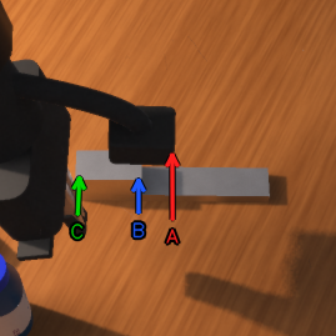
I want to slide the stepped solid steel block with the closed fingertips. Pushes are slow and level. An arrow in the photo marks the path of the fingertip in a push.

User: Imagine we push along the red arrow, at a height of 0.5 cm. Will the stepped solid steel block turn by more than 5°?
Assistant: Yes.
